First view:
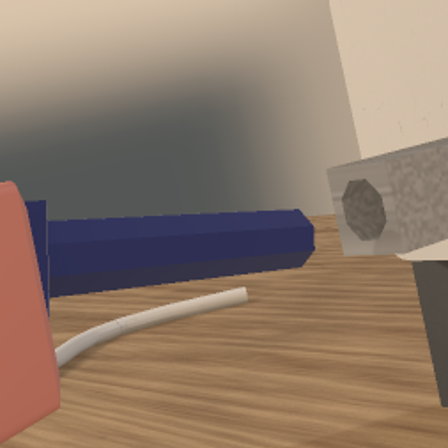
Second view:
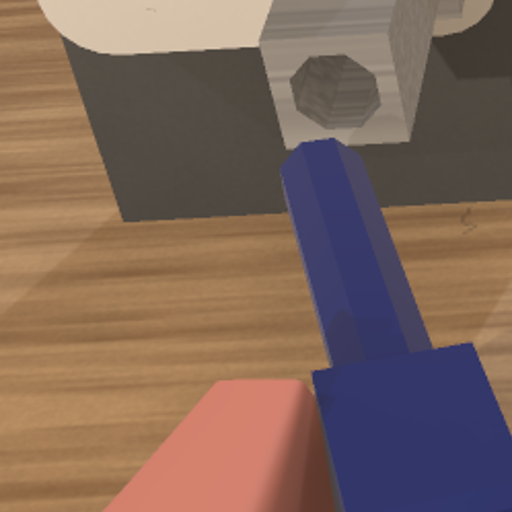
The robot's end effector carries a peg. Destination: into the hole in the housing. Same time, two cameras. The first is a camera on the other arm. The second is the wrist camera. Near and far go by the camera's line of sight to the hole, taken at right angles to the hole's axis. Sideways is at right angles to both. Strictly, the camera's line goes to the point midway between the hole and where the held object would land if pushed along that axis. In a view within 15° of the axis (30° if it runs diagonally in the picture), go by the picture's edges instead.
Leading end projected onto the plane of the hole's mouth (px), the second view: (342, 98)
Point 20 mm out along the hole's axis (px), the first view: (235, 248)
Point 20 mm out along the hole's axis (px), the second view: (298, 223)
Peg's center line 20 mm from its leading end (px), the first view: (181, 247)
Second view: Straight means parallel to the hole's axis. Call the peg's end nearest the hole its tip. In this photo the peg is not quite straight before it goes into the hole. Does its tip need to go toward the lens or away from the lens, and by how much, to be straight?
Toward the lens, 16.4°
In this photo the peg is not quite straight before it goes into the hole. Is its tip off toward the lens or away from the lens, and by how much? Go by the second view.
Away from the lens, 16.4°
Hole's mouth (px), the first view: (363, 210)
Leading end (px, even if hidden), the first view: (293, 238)
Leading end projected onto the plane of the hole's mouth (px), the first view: (367, 215)
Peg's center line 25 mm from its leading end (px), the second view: (363, 303)
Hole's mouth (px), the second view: (335, 92)
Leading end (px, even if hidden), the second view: (322, 174)
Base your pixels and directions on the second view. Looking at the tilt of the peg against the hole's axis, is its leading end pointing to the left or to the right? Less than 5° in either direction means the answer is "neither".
Left
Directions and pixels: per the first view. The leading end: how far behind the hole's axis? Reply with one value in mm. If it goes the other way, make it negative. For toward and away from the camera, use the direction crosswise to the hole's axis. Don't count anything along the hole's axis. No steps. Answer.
-0.4
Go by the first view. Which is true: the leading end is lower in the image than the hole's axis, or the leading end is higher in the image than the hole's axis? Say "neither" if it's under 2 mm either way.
neither
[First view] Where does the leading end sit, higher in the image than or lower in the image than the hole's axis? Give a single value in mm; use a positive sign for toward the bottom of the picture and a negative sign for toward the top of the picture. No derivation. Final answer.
0.8
